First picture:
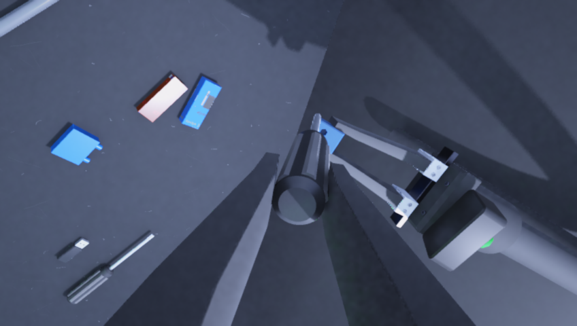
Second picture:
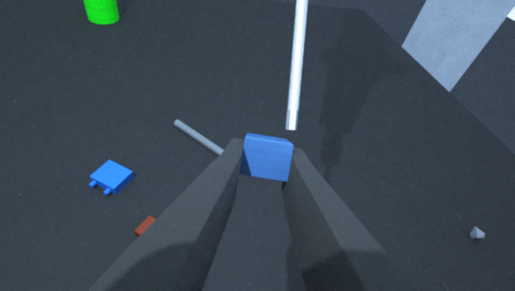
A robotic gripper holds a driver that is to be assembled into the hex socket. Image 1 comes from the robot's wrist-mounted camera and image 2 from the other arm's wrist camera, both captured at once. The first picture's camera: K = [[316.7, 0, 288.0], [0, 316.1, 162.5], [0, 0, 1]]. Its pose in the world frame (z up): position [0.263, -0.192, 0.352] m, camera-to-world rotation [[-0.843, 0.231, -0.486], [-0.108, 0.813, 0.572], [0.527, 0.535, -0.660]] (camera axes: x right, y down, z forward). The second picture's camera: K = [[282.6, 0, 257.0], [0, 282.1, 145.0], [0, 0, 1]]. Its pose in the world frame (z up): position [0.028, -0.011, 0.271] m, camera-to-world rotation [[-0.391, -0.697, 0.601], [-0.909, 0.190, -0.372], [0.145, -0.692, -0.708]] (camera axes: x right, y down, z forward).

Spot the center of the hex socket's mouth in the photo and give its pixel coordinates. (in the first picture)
(323, 132)
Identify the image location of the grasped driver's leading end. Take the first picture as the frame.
(317, 116)
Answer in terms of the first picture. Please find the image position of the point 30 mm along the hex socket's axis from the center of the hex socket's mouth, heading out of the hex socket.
(326, 140)
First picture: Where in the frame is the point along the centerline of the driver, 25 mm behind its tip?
(316, 123)
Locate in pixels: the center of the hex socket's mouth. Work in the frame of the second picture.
(273, 137)
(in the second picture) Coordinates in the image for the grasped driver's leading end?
(291, 130)
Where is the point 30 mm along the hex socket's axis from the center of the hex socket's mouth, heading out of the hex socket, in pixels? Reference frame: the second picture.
(284, 72)
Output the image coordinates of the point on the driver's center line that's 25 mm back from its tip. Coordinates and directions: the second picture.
(295, 80)
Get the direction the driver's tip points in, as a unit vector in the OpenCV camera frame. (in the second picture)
[-0.08, 1.00, 0.04]
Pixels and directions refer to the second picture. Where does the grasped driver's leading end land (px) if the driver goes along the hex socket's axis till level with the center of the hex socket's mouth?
(289, 139)
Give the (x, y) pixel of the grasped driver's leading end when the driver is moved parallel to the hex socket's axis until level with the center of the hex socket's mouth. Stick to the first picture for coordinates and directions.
(317, 115)
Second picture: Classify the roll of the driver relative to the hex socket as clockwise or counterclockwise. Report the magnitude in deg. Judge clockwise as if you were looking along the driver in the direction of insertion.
Unclear from this view: probably between 20 degrees clockwise and 15 degrees counterclockwise. A closer look or another angle would help.
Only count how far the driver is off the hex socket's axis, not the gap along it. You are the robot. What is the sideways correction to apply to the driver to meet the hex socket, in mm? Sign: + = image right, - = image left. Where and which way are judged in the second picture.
-7.8 mm
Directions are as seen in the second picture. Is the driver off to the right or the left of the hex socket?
It's off to the right.
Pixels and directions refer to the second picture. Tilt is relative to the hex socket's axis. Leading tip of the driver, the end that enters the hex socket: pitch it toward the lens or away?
Away
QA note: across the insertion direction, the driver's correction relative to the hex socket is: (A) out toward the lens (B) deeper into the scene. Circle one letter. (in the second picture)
A
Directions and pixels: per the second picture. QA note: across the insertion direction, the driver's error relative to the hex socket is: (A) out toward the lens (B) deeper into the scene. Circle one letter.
B
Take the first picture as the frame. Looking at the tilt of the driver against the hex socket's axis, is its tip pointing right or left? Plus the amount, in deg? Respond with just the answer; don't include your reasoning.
6 degrees right
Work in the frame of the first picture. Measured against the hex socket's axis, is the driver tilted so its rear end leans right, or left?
Left
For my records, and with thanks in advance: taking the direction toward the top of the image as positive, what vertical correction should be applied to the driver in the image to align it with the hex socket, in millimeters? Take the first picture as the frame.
-13.8 mm
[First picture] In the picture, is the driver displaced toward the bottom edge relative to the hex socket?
No
